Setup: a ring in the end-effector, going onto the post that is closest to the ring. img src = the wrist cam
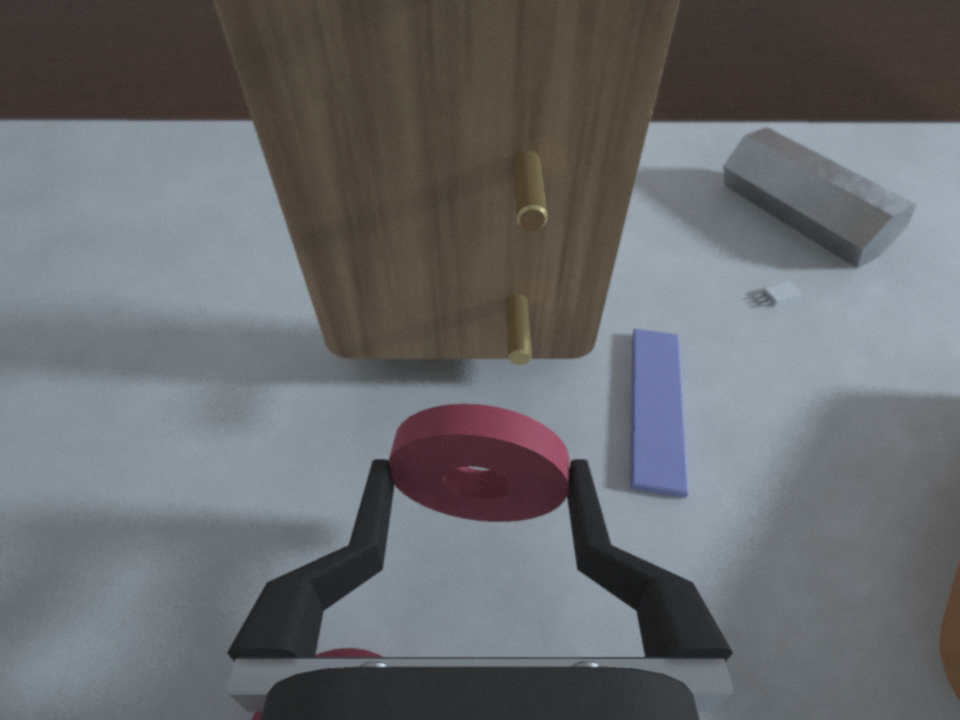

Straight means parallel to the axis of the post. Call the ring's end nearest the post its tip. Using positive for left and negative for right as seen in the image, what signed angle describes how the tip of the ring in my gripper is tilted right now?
-7°
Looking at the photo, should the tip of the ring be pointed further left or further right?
It should be pointed further left.
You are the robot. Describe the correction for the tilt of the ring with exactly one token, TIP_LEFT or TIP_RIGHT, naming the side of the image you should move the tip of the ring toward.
TIP_LEFT
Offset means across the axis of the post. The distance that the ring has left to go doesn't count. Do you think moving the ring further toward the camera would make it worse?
No
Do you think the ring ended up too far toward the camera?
No
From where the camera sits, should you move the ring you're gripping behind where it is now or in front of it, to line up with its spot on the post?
In front
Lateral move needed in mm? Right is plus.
11.3 mm
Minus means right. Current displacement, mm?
11.3 mm
